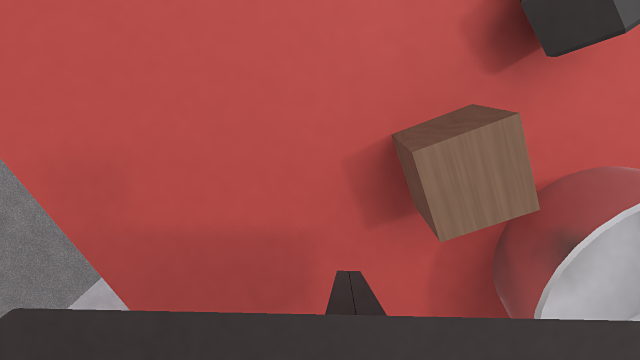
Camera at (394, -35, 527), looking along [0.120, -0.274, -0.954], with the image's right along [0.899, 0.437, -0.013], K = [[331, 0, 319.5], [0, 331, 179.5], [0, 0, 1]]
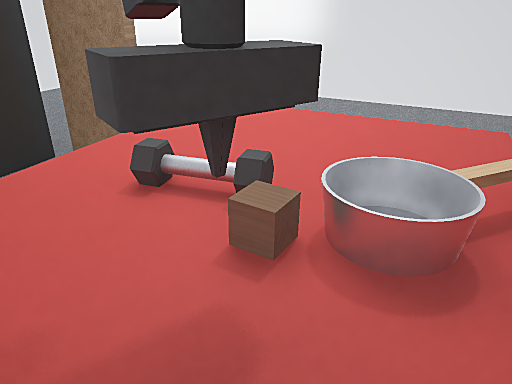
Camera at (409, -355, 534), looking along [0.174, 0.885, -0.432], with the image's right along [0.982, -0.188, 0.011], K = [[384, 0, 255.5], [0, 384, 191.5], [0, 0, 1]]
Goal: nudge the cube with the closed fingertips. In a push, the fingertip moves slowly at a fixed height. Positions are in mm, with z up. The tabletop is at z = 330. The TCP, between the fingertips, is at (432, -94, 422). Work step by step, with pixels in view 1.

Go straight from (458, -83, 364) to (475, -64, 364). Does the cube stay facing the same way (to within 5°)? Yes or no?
Center of mass: (457, 167)
Path: (392, 215) to (438, 200)
Looking along the push, its line passes 10 mm right of the center of mass.
Pushing on the right turns it counterclockwise.
Answer: No
